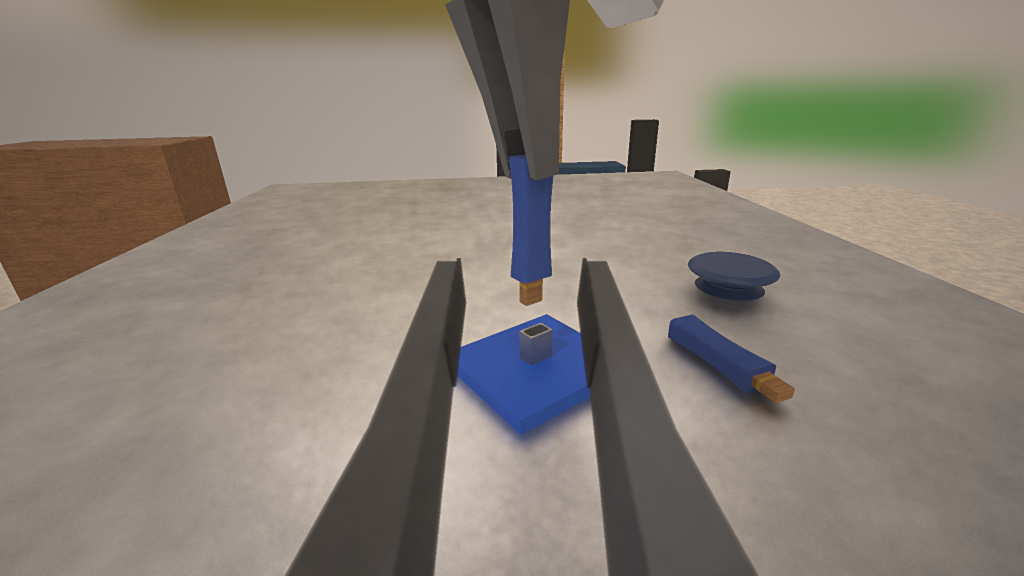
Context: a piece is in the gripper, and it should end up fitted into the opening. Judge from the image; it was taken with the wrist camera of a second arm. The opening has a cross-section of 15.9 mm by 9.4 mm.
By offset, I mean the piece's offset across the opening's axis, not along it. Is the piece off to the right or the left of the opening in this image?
The left
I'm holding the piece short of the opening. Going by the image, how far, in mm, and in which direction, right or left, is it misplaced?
3.4 mm, left
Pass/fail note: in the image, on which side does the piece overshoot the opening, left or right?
Left
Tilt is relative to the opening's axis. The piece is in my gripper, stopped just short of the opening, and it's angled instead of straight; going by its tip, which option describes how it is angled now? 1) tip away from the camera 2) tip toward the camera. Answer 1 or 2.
2
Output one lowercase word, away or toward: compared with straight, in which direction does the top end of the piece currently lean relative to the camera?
away
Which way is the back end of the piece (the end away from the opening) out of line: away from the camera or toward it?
Away from the camera
